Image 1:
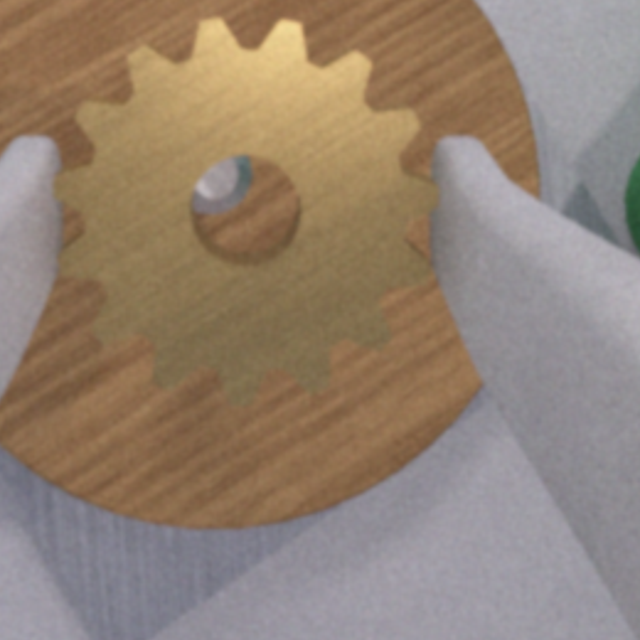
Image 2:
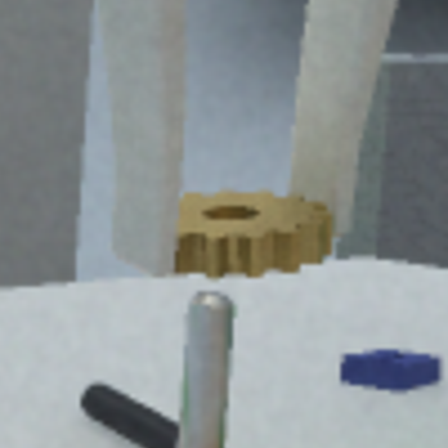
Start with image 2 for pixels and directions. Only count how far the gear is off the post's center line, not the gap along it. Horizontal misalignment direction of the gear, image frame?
right
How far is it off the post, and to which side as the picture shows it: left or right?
3 mm to the right
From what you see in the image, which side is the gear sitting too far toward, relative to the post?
The right
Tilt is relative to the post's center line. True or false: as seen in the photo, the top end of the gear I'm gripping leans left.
True
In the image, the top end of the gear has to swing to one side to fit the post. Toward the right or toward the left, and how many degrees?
Toward the right, 5°
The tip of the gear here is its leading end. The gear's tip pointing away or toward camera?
away
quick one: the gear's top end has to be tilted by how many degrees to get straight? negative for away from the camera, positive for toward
-9°
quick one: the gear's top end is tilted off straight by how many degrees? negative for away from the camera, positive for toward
+9°
